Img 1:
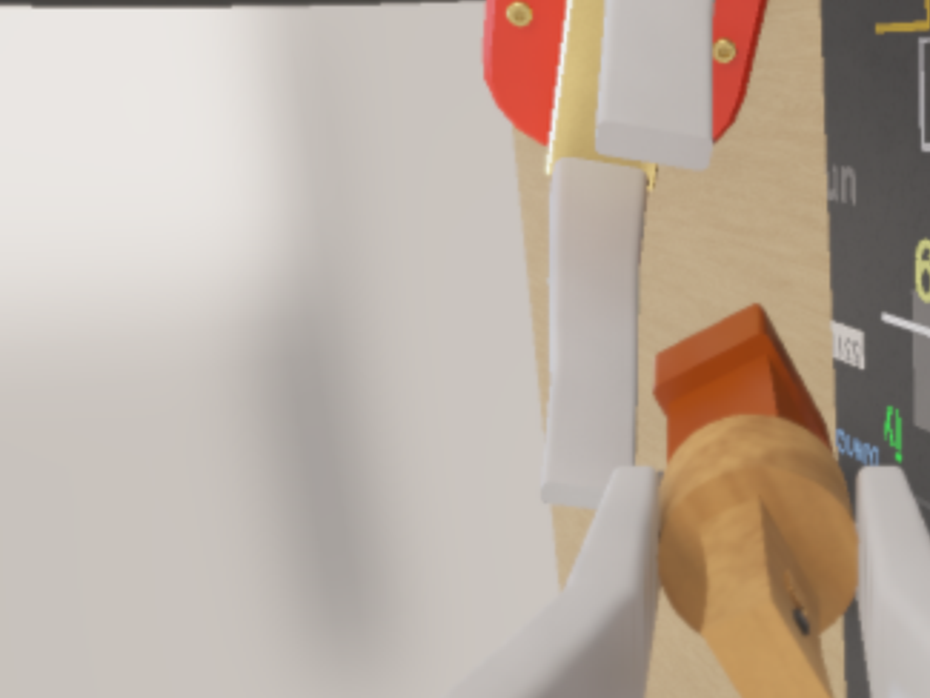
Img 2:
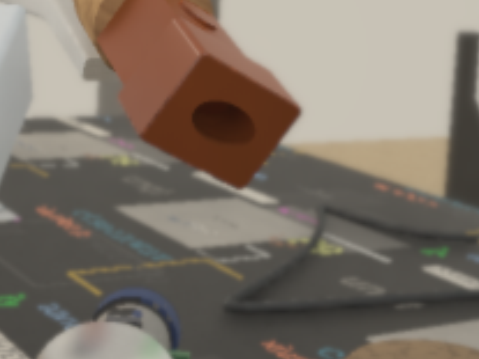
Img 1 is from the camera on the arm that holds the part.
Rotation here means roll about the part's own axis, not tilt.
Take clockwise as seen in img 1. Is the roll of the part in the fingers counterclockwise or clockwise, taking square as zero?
Counterclockwise
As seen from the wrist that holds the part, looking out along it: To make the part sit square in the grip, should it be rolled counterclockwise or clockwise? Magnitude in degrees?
Clockwise, 27°
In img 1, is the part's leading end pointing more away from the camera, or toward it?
Away
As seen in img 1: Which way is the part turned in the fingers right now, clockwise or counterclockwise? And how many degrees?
Counterclockwise, 27°
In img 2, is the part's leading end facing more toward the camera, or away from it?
Toward
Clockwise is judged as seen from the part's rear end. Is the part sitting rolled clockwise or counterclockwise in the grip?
Counterclockwise
